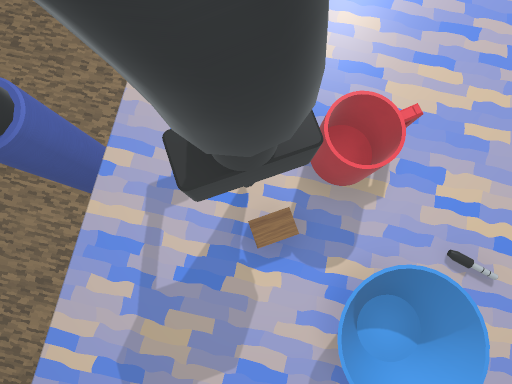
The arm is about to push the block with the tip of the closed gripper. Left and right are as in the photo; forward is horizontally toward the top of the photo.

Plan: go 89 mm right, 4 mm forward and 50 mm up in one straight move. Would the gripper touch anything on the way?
Yes.
